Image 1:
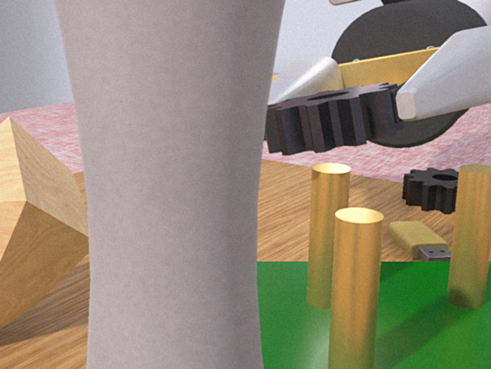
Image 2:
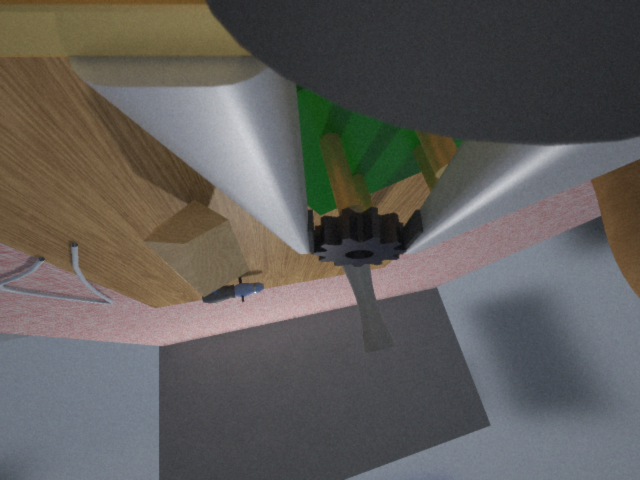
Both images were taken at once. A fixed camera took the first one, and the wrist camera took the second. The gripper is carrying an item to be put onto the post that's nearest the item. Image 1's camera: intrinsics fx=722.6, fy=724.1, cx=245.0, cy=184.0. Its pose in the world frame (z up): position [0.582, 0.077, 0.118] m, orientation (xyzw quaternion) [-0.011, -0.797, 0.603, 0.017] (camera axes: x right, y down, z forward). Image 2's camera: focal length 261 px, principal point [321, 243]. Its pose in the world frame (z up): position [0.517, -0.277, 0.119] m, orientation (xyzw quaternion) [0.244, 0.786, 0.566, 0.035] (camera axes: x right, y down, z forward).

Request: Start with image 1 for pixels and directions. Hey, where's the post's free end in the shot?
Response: [331, 168]
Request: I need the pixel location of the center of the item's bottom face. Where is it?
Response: [335, 139]
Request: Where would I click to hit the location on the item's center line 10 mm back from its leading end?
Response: [330, 109]
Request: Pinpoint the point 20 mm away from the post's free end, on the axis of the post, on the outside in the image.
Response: [334, 108]
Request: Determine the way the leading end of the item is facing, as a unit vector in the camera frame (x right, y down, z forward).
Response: [0.19, 0.96, 0.18]
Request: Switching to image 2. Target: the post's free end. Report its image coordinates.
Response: [350, 211]
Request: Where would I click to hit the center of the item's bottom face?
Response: [357, 228]
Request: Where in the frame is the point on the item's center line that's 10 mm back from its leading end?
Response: [358, 246]
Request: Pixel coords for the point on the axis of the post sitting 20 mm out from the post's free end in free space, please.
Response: [361, 246]
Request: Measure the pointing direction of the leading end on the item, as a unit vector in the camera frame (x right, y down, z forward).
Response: [0.00, -0.93, 0.36]
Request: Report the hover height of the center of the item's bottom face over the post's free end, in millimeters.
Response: 10
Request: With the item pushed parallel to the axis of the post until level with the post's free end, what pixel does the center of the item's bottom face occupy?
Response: [352, 211]
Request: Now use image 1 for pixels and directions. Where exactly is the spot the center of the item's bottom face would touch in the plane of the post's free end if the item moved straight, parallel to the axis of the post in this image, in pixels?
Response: [334, 168]
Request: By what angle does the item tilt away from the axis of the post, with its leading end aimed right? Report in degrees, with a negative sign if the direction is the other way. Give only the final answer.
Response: 12
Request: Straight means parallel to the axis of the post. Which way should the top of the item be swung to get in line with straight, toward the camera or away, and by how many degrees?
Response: Toward the camera, 3°
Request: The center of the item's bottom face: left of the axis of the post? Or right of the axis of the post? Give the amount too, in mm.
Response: 1 mm right
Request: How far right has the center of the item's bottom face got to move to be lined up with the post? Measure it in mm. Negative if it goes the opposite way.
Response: -1
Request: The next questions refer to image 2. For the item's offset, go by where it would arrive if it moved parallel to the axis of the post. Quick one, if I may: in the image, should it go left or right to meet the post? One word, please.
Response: left
